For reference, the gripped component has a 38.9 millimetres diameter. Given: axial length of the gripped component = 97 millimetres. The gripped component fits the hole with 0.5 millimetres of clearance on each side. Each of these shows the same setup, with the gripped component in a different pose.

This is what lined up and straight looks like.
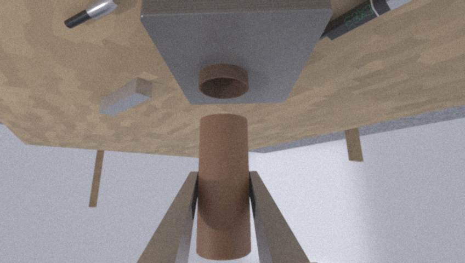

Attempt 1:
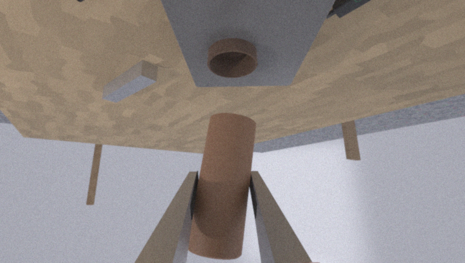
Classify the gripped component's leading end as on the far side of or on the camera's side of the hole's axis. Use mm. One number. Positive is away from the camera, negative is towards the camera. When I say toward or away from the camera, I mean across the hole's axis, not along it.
6.6
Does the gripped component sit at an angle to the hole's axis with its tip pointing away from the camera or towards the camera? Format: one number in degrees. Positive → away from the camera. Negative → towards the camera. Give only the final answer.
3
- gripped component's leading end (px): (233, 122)

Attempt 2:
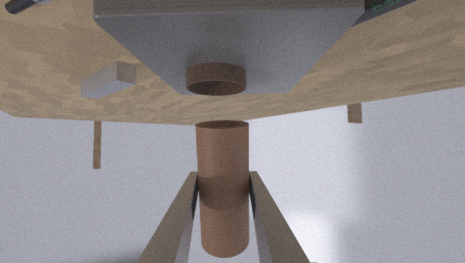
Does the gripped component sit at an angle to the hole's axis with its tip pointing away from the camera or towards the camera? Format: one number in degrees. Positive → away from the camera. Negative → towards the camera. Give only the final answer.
-15
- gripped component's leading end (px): (222, 123)

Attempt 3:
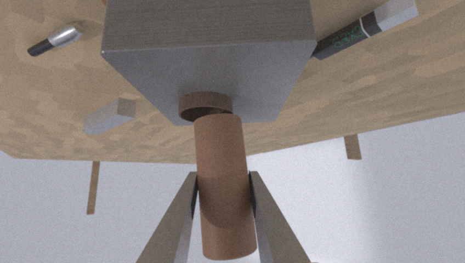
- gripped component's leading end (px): (217, 121)

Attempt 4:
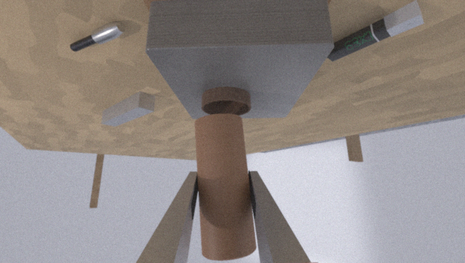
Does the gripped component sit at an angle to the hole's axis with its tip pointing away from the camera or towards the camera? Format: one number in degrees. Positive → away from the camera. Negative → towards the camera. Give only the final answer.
0
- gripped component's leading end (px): (218, 121)

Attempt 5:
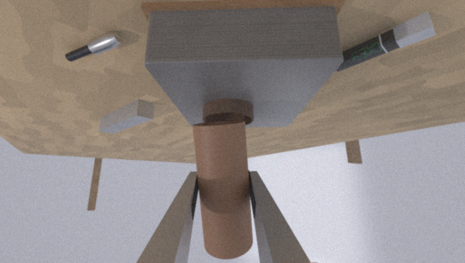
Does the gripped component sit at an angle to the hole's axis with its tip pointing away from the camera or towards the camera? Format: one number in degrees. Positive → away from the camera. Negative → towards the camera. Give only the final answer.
-22
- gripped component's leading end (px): (218, 122)

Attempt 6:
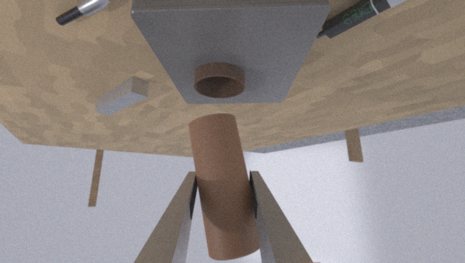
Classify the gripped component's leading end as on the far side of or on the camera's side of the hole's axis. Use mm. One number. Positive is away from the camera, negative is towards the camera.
4.3
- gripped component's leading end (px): (212, 122)

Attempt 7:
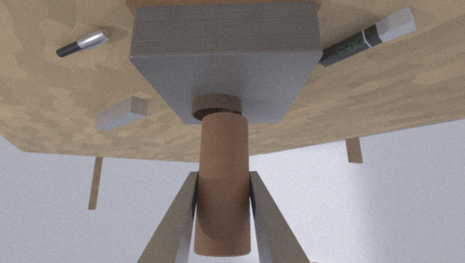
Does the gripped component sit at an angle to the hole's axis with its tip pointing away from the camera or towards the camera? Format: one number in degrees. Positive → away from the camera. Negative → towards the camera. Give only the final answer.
8
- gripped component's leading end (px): (225, 122)
